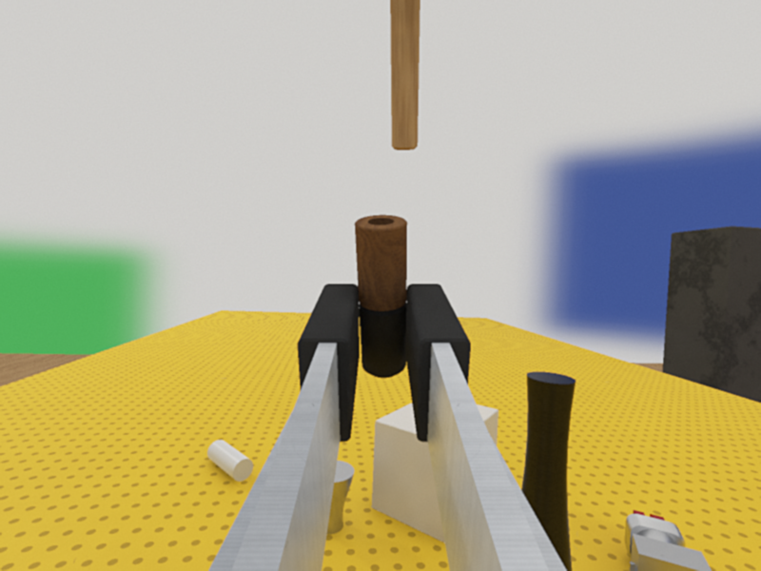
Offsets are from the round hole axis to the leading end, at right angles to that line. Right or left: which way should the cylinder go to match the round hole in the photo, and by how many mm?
Left, 6.2 mm
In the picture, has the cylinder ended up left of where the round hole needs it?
No
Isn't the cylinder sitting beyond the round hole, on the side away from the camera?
No
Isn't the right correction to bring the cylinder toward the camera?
No
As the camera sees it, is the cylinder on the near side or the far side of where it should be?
the near side
